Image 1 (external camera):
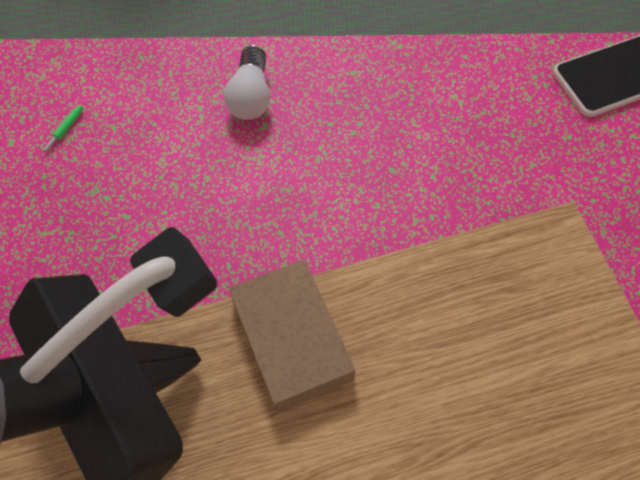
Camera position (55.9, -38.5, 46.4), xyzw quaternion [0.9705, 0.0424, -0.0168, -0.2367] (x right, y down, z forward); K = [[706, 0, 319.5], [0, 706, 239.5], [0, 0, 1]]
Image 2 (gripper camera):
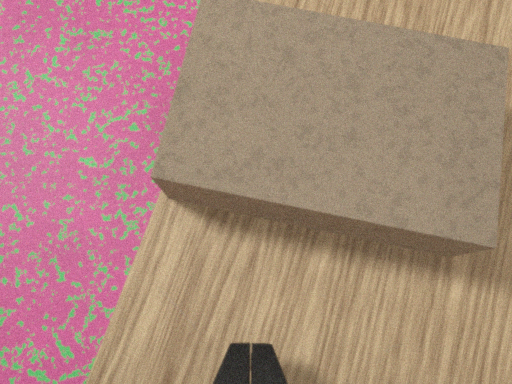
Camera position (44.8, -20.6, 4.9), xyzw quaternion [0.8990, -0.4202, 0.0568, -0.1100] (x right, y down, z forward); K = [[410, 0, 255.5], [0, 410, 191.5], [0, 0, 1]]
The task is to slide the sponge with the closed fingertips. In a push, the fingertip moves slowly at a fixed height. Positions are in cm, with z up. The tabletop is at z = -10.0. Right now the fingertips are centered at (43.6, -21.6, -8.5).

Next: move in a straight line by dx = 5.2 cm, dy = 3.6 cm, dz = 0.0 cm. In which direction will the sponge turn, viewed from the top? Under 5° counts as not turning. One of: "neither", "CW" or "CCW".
CW

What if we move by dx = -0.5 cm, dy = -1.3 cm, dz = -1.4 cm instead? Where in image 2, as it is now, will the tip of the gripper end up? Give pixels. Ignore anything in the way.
(270, 383)

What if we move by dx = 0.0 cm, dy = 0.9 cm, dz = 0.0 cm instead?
(229, 332)

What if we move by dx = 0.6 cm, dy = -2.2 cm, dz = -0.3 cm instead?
(318, 381)

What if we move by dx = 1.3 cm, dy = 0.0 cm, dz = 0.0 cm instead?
(278, 316)
